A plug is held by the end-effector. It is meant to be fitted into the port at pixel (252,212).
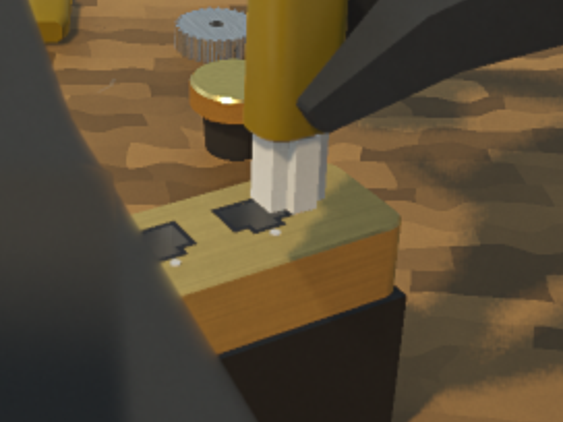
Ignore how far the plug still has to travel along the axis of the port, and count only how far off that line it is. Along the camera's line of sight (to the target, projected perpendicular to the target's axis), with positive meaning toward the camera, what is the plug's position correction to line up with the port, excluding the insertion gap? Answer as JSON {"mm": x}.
{"mm": -24}

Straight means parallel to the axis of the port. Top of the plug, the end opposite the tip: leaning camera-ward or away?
Away

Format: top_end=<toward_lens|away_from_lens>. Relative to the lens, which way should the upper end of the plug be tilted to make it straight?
top_end=toward_lens

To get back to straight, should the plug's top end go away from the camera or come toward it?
Toward

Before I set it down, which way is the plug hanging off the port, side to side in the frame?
Right

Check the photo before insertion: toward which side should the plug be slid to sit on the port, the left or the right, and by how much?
The left, 7 mm

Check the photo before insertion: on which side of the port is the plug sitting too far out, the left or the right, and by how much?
The right, 7 mm
